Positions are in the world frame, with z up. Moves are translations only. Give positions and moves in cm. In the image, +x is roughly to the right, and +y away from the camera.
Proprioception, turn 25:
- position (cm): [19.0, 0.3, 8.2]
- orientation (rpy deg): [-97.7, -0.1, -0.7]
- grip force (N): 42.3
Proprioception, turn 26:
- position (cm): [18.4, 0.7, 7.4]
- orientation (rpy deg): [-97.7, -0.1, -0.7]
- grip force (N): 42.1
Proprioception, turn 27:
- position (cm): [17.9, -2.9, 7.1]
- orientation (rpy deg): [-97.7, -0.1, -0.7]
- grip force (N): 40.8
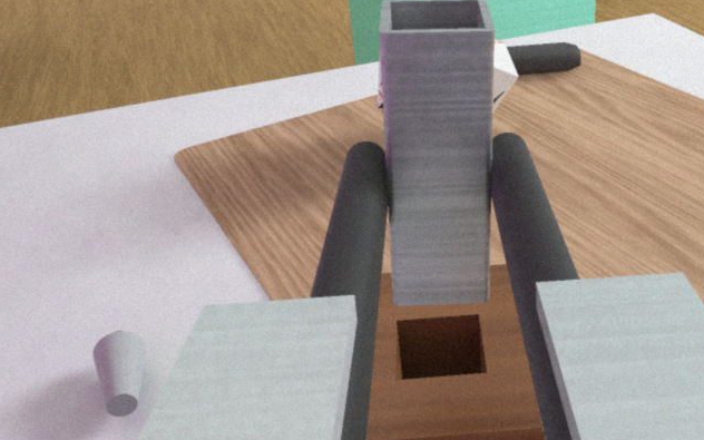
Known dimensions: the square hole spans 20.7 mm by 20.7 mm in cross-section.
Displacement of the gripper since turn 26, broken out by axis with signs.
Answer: [-0.5, -3.6, -0.3]
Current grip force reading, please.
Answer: 40.8 N
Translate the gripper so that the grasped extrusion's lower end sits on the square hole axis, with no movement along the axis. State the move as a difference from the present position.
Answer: [-0.1, 0.6, 0.0]
